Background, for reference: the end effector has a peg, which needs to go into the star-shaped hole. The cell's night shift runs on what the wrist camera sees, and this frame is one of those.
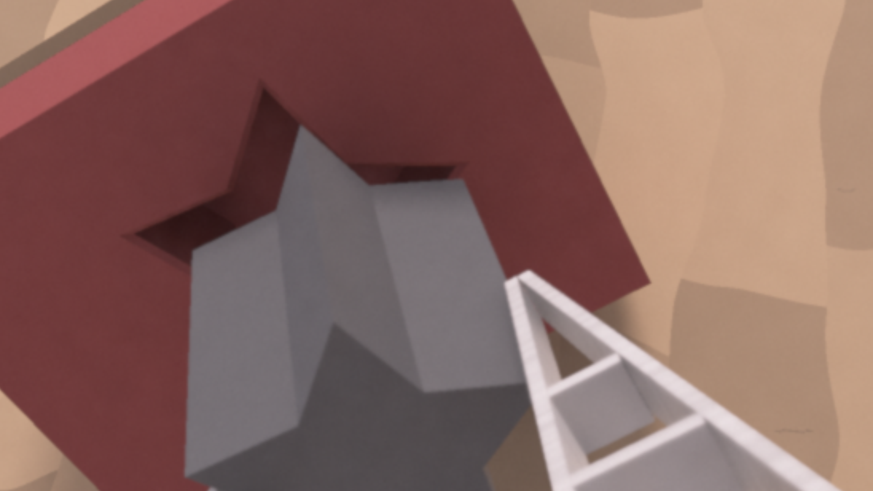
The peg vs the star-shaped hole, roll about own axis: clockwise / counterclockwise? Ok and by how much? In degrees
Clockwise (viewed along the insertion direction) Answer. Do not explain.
Counterclockwise, 2°

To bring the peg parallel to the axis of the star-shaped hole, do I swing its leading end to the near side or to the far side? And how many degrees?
Far side, 2°

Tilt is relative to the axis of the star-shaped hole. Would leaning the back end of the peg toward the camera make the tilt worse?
No

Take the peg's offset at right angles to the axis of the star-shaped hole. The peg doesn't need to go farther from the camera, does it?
Yes, it does.

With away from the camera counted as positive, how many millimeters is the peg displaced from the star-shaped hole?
-3.4 mm
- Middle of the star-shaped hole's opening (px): (306, 248)
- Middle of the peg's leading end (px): (338, 252)
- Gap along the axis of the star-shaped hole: 0.76 cm
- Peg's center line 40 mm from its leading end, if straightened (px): (351, 423)
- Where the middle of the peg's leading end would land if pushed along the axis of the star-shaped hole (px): (336, 227)
